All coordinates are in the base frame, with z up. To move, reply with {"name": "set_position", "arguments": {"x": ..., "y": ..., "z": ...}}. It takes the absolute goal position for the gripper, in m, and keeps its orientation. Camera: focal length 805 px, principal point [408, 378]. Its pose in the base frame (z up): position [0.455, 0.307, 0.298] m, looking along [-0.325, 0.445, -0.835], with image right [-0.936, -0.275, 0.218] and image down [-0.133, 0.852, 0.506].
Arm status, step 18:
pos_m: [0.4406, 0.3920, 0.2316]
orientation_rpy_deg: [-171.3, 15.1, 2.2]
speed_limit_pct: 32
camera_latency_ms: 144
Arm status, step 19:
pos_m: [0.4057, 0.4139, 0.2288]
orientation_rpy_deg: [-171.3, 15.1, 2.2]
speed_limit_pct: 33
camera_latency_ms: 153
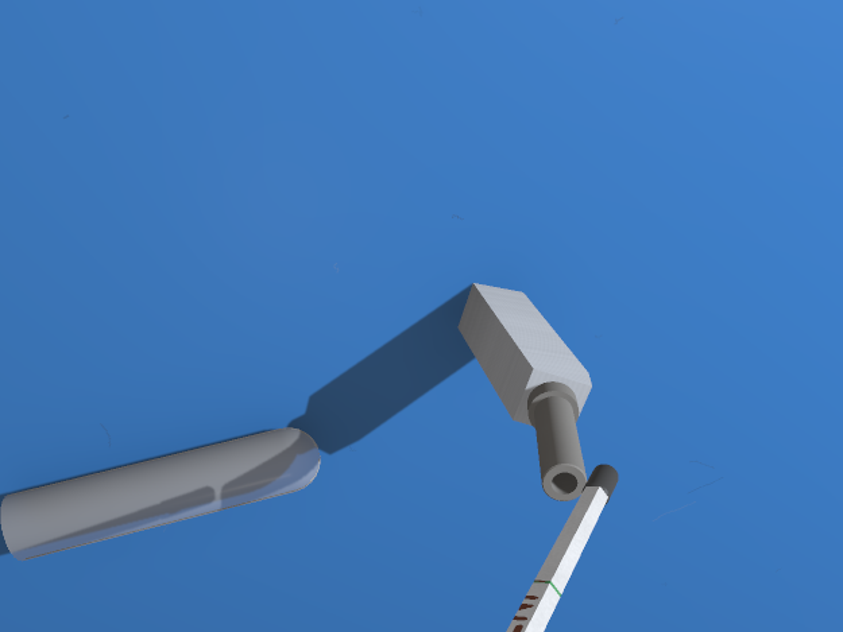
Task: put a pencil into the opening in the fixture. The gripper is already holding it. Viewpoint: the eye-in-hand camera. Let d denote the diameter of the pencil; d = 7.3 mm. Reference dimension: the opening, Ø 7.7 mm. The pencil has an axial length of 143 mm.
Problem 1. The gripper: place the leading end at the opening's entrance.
{"name": "set_position", "arguments": {"x": 0.4086, "y": 0.4266, "z": 0.2169}}

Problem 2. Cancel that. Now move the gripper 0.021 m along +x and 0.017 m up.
{"name": "set_position", "arguments": {"x": 0.4267, "y": 0.4139, "z": 0.2458}}

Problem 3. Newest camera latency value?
153 ms
